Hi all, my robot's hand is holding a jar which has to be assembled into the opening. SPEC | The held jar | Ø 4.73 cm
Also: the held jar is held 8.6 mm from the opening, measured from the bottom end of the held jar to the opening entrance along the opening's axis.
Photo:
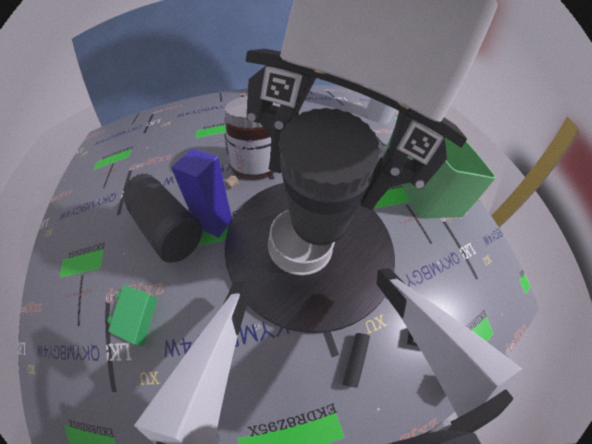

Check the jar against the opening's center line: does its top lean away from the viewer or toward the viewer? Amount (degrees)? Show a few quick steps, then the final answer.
Leading end at (319, 218)
50 mm back along its center line: (323, 189)
If it were straight, that would be at (332, 172)
The difference has a component of 15.6 px toward the viewer
At about 1.03 px/mm, that's 15.6 / 1.03 = 15.1 mm
Its top leans asin(15.1 / 50) = 18° that way, so its leading end points away from the viewer
Final answer: toward, 18 deg

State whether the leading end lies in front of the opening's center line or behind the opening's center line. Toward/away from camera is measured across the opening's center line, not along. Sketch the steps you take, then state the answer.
Leading end at (319, 218), opening at (302, 232)
Gap along the axis ≈ 8.6 mm
Pushed straight in, it lands at (318, 224)
Its miss has a component of 12.1 px away from the viewer
Scale that way ≈ 0.96 px/mm
Offset = 12.1 / 0.96 = 12.6 mm
Final answer: behind

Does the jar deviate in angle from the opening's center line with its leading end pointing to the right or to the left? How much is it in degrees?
right, 3 deg
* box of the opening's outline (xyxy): [271, 208, 333, 261]
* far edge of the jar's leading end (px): (324, 195)
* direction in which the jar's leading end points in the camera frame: [0.07, 0.30, 0.95]
